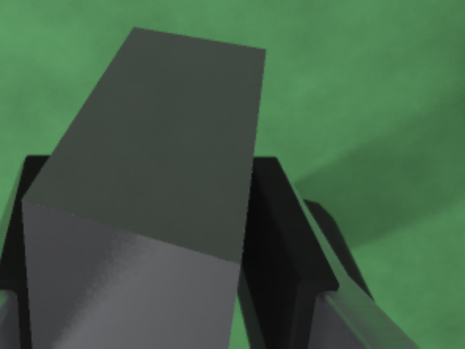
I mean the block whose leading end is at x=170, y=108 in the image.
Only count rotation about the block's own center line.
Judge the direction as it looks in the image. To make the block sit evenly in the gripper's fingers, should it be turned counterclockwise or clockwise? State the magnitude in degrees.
counterclockwise, 19 degrees
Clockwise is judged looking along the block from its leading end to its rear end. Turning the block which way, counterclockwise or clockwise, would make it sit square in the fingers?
counterclockwise
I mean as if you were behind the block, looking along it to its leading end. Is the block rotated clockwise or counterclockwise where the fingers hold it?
counterclockwise
